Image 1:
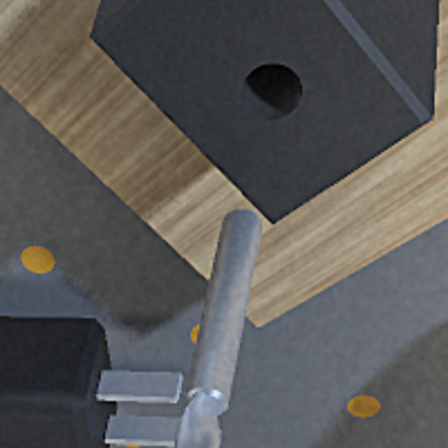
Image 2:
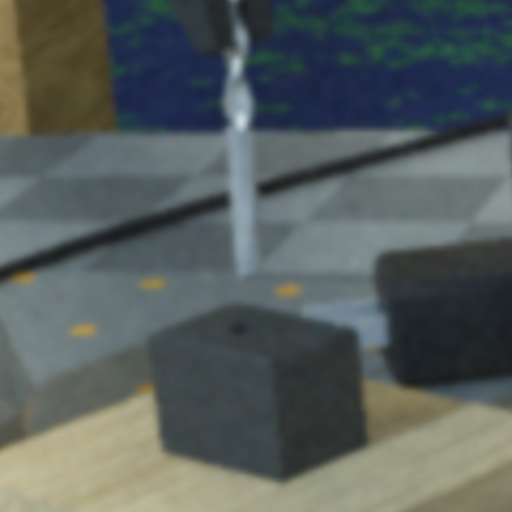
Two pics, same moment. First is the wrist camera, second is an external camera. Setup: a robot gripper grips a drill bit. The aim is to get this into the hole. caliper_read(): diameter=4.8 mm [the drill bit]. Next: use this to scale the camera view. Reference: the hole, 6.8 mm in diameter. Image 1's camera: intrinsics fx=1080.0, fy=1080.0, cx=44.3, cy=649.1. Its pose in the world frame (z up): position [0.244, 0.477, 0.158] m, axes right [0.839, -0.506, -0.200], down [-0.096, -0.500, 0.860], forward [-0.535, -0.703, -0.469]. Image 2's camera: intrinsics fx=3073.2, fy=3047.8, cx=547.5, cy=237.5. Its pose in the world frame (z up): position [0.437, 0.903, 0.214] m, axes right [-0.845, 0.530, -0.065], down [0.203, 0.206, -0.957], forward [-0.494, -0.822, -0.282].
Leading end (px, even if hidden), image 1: (242, 222)
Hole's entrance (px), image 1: (271, 92)
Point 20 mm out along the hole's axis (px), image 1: (251, 211)
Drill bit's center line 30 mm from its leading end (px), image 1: (202, 417)
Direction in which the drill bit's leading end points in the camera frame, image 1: [0.22, -0.87, 0.44]
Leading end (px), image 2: (249, 273)
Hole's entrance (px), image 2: (245, 328)
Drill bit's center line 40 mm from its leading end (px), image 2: (235, 66)
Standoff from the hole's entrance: 6.8 mm
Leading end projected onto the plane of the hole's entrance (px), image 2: (253, 307)
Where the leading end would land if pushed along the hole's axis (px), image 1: (249, 185)
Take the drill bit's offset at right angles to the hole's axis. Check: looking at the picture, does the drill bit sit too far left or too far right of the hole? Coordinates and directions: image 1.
Too far left
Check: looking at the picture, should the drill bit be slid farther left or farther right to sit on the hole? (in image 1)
Farther right
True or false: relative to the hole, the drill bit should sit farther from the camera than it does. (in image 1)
False
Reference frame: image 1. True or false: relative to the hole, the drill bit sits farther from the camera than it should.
True
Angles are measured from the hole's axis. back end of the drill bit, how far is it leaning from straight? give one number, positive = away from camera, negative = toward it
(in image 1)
+1.5°
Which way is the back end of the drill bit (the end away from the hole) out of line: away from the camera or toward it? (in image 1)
Away from the camera
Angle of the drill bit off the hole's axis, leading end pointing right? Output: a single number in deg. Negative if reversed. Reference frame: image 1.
1.4
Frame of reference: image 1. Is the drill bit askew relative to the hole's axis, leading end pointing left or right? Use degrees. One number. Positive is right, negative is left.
1.4
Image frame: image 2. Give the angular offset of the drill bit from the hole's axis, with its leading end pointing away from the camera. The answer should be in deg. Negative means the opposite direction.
-1.4
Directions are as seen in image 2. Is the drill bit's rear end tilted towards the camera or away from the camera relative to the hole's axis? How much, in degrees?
Away, 1.4 deg
